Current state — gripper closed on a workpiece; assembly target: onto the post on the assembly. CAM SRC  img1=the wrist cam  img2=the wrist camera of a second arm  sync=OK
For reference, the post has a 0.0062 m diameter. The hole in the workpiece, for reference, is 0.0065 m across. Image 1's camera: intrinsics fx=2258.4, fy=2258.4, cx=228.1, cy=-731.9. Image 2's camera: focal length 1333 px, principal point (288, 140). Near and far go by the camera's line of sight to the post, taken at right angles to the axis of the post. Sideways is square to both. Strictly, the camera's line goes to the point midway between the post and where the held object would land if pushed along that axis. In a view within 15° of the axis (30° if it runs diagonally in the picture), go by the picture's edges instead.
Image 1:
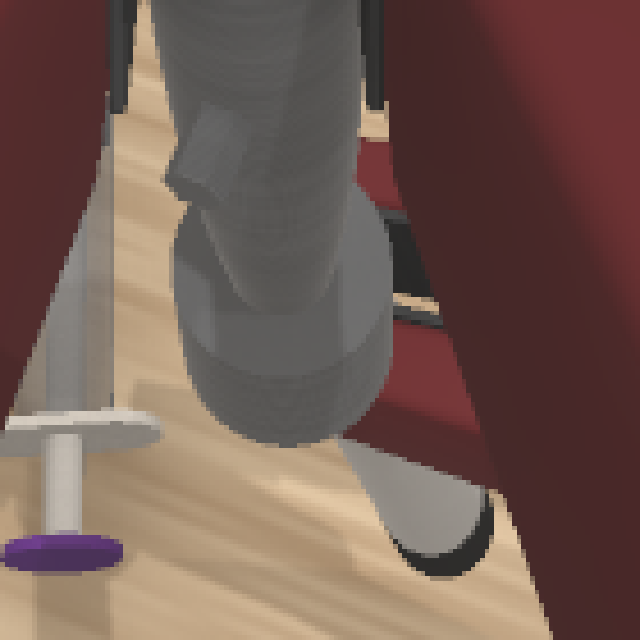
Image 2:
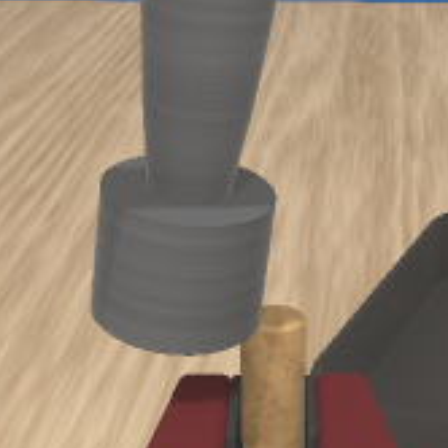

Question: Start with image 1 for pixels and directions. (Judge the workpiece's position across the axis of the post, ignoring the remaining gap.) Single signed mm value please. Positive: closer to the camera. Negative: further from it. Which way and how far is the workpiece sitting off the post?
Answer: 8.3
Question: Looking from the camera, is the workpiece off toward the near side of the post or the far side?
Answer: Near side
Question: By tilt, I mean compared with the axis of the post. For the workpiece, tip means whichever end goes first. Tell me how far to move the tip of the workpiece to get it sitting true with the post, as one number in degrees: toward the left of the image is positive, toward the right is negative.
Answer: -10°
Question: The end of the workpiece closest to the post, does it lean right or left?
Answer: It leans left.
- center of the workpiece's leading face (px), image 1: (287, 337)
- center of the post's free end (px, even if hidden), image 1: (285, 215)
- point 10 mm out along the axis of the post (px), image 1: (259, 164)
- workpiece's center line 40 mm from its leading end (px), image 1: (262, 60)
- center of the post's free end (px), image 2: (273, 315)
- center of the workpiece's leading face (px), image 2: (175, 313)
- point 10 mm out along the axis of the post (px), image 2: (273, 211)
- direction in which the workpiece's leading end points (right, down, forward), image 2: [-0.12, 0.93, 0.36]
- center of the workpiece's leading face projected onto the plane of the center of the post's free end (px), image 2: (176, 327)
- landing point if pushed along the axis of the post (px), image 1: (291, 343)
